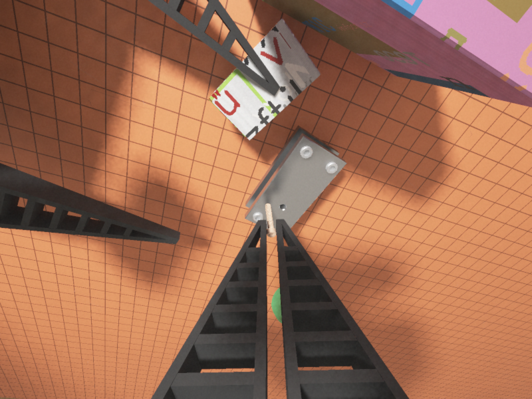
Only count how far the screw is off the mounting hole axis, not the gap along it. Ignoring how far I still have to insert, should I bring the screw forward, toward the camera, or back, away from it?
I should bring it back.
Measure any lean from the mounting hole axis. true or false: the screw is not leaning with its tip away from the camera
true
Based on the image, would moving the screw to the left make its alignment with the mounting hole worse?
Yes
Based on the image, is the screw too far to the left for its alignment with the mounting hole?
Yes
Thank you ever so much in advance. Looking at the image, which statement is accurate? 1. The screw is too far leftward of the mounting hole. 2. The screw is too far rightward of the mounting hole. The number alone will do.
1
